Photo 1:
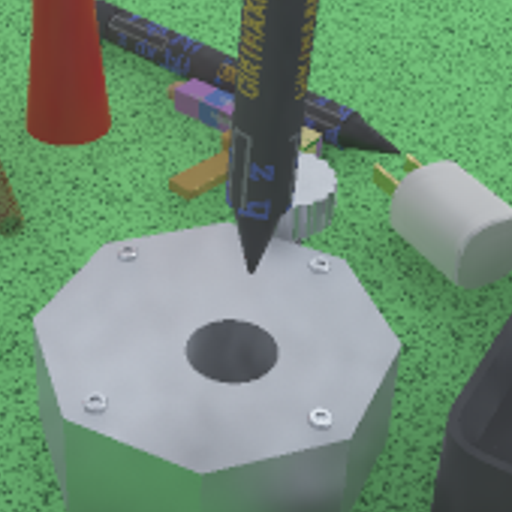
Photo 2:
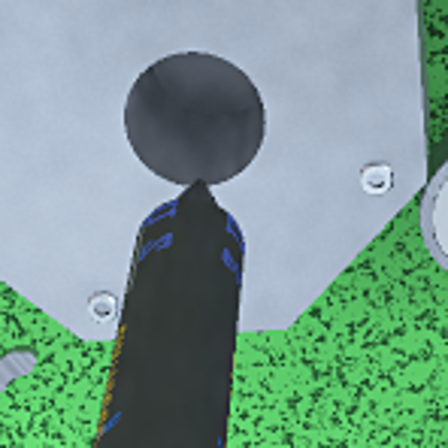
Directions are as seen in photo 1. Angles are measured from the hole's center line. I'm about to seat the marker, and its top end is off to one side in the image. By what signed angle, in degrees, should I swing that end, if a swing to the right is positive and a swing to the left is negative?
-2°

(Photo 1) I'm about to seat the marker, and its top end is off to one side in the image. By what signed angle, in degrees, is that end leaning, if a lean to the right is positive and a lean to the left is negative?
2°

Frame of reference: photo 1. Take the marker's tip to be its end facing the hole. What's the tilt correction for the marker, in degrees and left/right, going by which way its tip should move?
2° right

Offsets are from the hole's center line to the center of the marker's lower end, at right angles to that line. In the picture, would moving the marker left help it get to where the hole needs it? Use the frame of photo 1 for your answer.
Yes

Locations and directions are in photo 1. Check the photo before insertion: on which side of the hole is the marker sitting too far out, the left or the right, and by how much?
The right, 4 mm

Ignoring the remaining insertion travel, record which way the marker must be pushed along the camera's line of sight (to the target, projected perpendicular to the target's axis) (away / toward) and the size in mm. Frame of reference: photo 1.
Away, 2 mm

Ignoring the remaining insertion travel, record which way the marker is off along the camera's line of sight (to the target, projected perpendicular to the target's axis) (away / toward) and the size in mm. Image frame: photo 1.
Toward, 2 mm

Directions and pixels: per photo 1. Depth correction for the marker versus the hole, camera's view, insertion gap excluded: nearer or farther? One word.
farther

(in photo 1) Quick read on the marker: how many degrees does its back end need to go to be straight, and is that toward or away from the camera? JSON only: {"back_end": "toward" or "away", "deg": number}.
{"back_end": "away", "deg": 2}

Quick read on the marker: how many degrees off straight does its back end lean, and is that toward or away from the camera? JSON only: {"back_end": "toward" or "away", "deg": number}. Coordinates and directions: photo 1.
{"back_end": "toward", "deg": 2}

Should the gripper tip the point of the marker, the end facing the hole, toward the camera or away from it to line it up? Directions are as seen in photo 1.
Toward the camera
